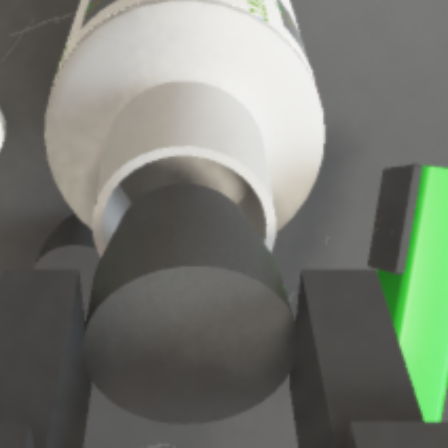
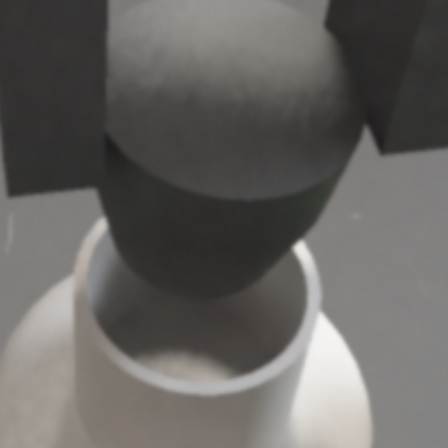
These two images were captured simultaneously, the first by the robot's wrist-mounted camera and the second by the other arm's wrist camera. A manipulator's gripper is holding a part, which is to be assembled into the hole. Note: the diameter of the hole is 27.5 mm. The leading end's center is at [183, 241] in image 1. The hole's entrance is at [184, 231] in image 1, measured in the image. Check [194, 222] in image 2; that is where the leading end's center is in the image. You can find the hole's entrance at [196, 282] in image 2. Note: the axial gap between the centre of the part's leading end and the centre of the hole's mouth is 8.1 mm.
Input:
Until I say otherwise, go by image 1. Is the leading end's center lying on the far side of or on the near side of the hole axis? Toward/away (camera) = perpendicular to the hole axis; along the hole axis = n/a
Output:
Near side
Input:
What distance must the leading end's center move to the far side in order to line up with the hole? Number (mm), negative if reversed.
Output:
3.1
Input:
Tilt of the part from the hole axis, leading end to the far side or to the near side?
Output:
Near side
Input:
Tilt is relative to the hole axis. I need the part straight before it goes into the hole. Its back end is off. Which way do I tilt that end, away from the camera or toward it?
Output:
Toward the camera.
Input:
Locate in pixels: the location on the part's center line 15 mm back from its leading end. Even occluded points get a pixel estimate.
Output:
[187, 303]
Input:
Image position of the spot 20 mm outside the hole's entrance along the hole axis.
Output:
[183, 303]
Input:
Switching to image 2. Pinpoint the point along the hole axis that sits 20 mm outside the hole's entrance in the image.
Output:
[210, 180]
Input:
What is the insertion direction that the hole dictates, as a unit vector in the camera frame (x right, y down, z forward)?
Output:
[0.00, 0.69, 0.72]
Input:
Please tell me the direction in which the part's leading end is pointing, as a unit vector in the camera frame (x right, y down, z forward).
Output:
[-0.06, 0.66, 0.75]
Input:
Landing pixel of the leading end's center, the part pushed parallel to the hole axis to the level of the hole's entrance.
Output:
[189, 261]
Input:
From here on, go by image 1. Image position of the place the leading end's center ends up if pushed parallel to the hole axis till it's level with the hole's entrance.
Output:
[183, 215]
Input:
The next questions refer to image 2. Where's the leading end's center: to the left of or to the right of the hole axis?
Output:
Left
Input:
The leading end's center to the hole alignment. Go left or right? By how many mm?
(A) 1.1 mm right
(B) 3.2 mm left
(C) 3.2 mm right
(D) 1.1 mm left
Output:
A
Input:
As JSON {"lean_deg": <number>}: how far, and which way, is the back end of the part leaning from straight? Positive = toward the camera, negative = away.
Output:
{"lean_deg": 2}
